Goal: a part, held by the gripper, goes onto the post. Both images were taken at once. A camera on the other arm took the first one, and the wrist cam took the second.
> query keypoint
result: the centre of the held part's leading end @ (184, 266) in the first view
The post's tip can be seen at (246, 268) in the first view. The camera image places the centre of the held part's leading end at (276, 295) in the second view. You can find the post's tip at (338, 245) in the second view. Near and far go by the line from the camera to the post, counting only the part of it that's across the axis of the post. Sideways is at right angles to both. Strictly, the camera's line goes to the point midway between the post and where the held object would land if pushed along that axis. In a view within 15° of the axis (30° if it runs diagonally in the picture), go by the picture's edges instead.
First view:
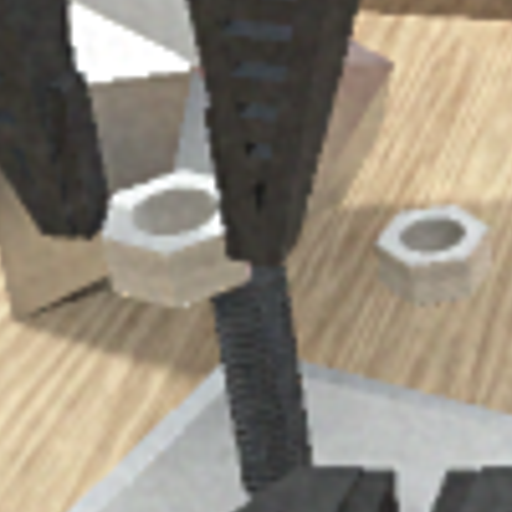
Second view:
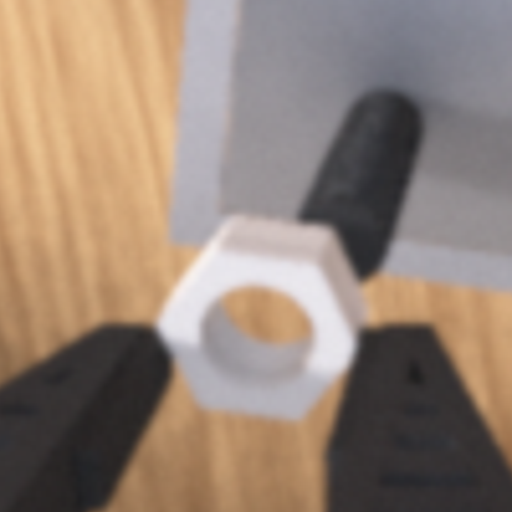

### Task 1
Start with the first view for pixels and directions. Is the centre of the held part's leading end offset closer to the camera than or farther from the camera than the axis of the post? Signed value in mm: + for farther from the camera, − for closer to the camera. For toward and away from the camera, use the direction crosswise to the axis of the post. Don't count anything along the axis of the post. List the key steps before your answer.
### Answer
The first view: leading end at (184, 266), post at (246, 268)
The second view: leading end at (276, 295), post at (338, 245)
Let g be the gap along the axis, d the offset away from the first view's camera, and s the offset to the right in the first view
s ≈ -7.3 mm
In the first view it looks 1.5 mm out along the axis: 0.83 g + 0.55 d + 0.01 s = 1.5
In the second view it looks 6.5 mm out along the axis: 0.44 g - 0.54 d - 0.72 s = 6.5
Solving: g = 2.2 mm, d = -0.5 mm
Final answer: -0.5

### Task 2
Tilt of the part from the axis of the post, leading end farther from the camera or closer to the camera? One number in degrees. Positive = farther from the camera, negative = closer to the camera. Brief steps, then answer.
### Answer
If it were straight, the part would be seen about 57° from end-on
It's seen about 56° from end-on
Its back end leans 57 - 56 = 1° closer to the camera, so its leading end points farther from the camera
Final answer: 1

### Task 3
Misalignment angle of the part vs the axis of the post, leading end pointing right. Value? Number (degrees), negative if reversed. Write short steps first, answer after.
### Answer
Leading end at (184, 266)
10 mm back along its center line: (173, 200)
If it were straight, that would be at (173, 200)
The difference has a component of 0.1 px right
At about 8.59 px/mm, that's 0.1 / 8.59 = 0.0 mm
Its back end leans asin(0.0 / 10) = 0° that way
Final answer: 0
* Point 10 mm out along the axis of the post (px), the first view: (236, 203)
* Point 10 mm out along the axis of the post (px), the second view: (321, 291)
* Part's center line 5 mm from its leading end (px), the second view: (265, 319)
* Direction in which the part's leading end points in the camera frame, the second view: [0.00, -0.29, 0.96]
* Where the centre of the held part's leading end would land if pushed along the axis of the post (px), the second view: (280, 285)
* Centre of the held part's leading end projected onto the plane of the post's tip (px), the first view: (187, 281)
